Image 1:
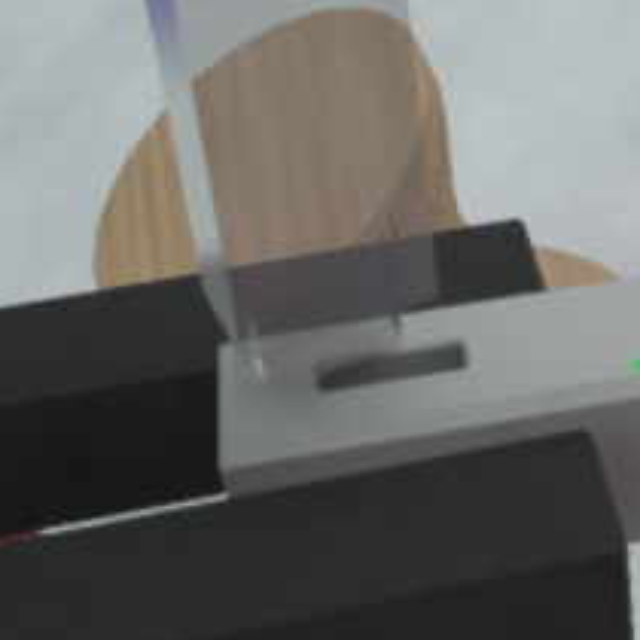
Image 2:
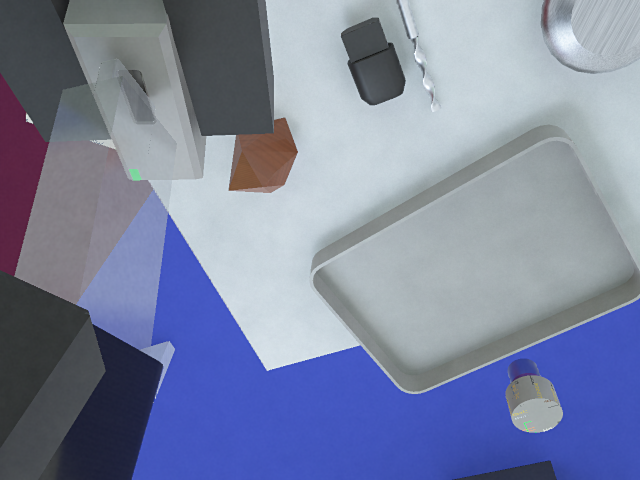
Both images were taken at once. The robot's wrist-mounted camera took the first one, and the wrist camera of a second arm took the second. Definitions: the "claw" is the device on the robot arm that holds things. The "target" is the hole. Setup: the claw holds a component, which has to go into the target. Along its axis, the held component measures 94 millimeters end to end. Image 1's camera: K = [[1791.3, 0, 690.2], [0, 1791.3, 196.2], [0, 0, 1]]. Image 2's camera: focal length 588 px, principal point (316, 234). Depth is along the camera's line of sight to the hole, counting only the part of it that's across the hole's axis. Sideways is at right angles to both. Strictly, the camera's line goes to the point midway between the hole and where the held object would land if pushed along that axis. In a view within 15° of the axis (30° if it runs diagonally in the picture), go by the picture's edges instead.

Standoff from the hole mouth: 1.4 mm
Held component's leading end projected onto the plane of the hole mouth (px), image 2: (130, 77)
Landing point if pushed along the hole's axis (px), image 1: (333, 372)
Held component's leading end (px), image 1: (330, 358)
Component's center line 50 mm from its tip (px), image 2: (58, 463)
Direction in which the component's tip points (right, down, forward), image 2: [-0.01, -0.88, 0.48]
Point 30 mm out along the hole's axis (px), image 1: (329, 6)

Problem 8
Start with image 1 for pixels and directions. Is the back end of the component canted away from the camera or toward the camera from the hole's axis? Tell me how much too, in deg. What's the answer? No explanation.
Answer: Toward, 1.3°
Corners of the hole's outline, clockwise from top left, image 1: (316, 363), (462, 339), (466, 365), (318, 390)

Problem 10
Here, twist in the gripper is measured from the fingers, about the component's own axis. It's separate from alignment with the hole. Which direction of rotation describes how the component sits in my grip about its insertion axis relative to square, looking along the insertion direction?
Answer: Counterclockwise

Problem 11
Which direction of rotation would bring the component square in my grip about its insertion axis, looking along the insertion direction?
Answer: Clockwise
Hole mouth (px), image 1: (391, 364)
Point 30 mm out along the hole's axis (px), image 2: (106, 280)
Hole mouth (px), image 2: (137, 98)
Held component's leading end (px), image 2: (129, 85)

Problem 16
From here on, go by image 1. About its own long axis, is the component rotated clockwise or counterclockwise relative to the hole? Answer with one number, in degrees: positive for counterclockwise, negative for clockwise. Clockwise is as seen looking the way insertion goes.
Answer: +17.4

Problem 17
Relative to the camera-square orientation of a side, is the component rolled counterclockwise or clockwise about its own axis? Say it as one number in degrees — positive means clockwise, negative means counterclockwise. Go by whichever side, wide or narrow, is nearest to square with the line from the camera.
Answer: -15.1

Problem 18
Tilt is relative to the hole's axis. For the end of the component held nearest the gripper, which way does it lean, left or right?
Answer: right

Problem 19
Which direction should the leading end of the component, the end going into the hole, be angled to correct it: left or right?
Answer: right
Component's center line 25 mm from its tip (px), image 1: (286, 65)

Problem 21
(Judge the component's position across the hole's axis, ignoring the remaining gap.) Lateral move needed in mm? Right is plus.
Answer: 4.2 mm
